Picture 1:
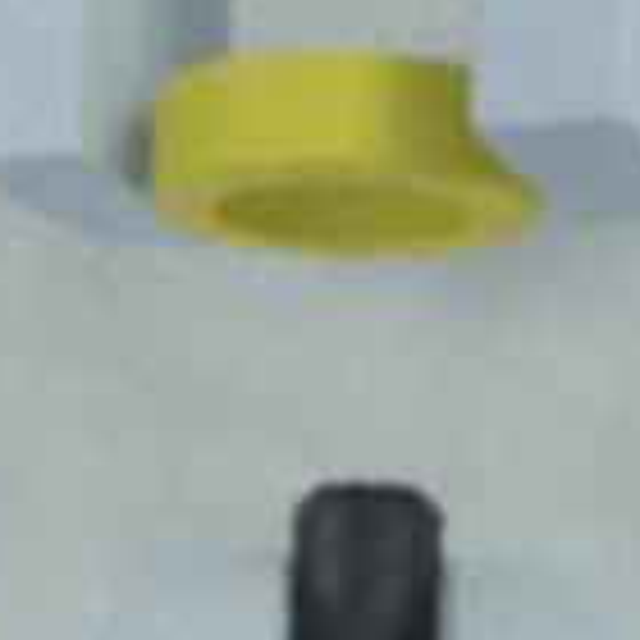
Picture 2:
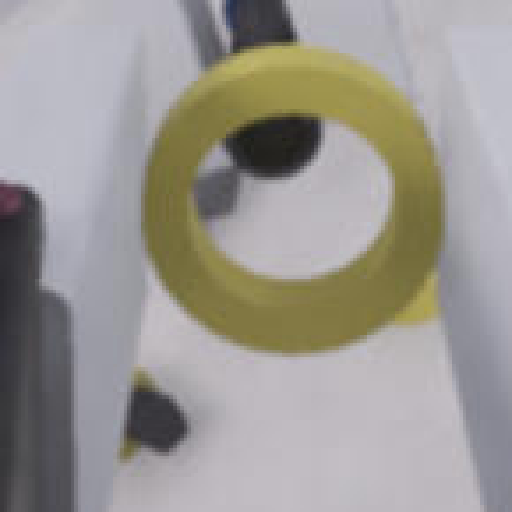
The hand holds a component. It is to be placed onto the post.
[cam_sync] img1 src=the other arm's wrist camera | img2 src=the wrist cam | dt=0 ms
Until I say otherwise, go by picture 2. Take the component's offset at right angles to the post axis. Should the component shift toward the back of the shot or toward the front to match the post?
Toward the back
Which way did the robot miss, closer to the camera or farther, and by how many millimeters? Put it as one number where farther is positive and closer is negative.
-1.2 mm
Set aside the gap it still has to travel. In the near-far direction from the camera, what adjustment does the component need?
Move it farther from the camera.
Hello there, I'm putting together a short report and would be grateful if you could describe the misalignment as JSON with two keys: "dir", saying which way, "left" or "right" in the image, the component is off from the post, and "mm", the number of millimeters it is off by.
{"dir": "right", "mm": 1.6}
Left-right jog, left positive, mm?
1.6 mm
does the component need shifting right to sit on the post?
no
